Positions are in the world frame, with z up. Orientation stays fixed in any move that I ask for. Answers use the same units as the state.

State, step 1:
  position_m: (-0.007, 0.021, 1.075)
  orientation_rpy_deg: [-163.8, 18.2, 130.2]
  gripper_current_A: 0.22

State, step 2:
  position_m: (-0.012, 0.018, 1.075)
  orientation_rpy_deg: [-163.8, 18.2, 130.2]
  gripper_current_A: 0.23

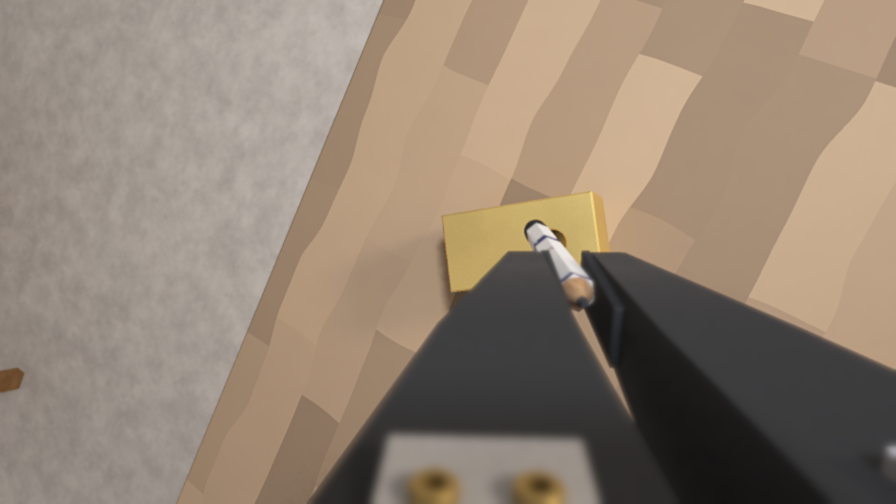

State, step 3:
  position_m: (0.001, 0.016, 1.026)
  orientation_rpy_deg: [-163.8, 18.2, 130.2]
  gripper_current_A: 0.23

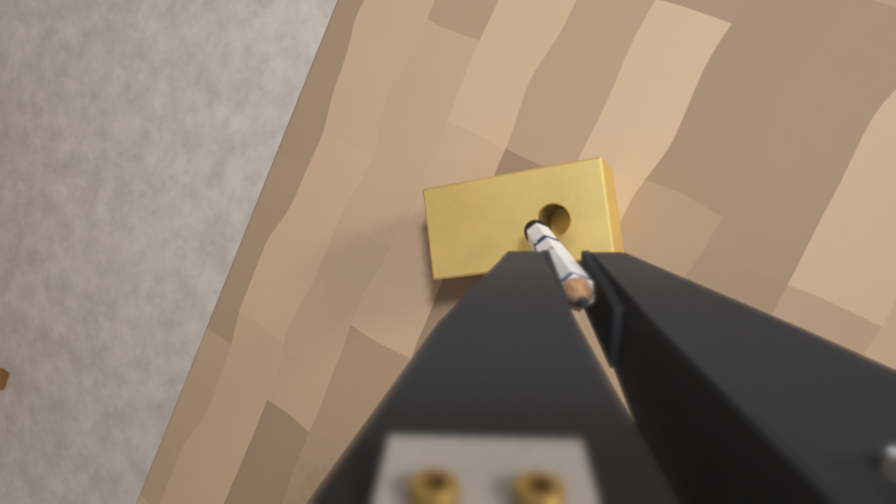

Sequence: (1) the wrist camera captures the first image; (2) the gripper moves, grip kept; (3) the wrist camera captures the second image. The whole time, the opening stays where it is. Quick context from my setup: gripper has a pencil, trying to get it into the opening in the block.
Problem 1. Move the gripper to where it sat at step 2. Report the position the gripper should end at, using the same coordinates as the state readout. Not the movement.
(-0.012, 0.018, 1.075)
